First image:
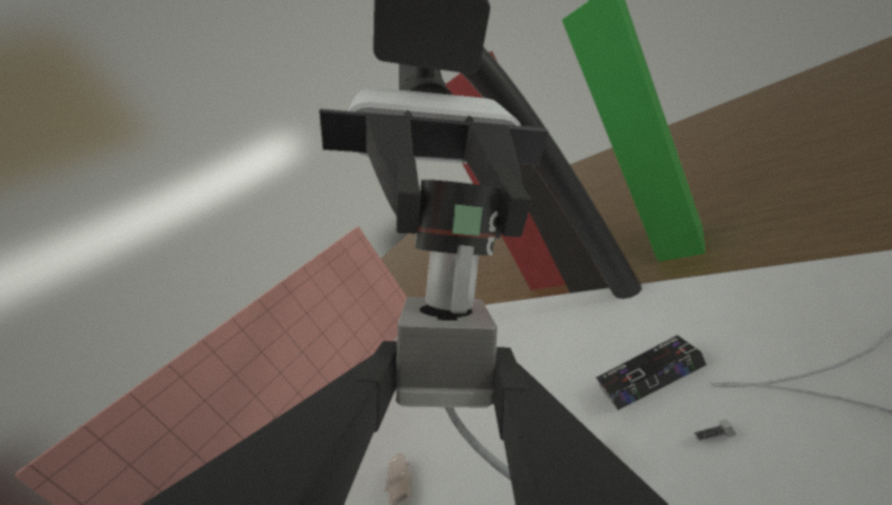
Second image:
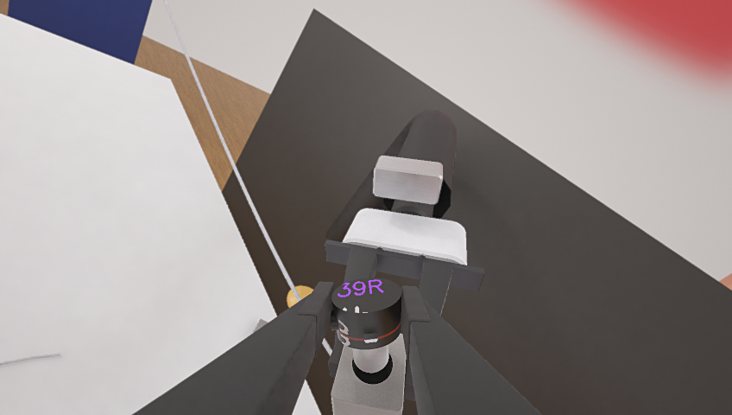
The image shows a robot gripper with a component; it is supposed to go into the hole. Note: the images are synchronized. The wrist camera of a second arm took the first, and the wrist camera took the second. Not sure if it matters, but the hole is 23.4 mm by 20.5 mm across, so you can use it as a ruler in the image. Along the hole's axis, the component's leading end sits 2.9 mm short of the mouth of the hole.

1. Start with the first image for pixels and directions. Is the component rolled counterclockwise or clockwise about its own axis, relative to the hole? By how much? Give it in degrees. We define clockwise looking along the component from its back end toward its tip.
Counterclockwise, 16°

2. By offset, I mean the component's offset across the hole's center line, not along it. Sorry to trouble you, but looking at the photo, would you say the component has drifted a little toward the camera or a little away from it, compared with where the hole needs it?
toward

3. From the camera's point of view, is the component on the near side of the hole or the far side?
The near side.

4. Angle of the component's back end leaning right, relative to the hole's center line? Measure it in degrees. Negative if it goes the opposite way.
3

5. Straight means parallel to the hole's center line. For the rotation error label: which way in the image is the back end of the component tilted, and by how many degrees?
Right, 3°
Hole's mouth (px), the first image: (446, 310)
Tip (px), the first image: (449, 303)
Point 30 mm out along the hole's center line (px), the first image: (449, 231)
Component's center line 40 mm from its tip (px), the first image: (460, 196)
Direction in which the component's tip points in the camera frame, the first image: [-0.10, 0.99, 0.11]
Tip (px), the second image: (371, 355)
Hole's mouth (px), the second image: (372, 362)
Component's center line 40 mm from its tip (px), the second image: (367, 300)
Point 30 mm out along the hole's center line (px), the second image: (373, 324)
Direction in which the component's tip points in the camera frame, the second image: [0.05, 0.86, 0.50]
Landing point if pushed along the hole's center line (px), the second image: (371, 359)
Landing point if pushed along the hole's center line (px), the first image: (448, 311)
